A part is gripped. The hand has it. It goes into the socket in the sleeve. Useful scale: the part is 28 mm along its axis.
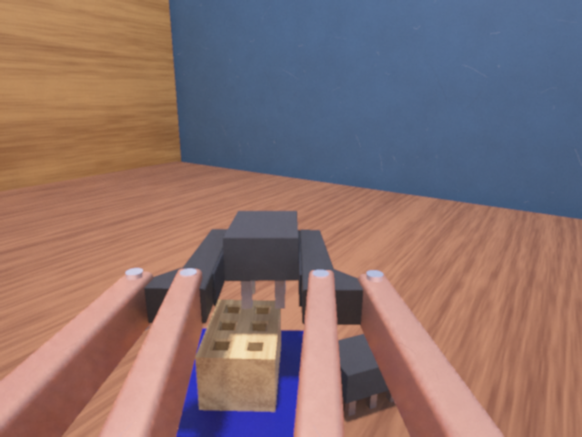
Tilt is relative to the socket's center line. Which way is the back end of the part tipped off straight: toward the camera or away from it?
The back end is tipped away from the camera.

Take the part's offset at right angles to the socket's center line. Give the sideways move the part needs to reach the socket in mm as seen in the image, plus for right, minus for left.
-9 mm

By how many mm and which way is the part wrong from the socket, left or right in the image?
9 mm right

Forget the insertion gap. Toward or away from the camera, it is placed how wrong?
Too far away from the camera

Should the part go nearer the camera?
Yes
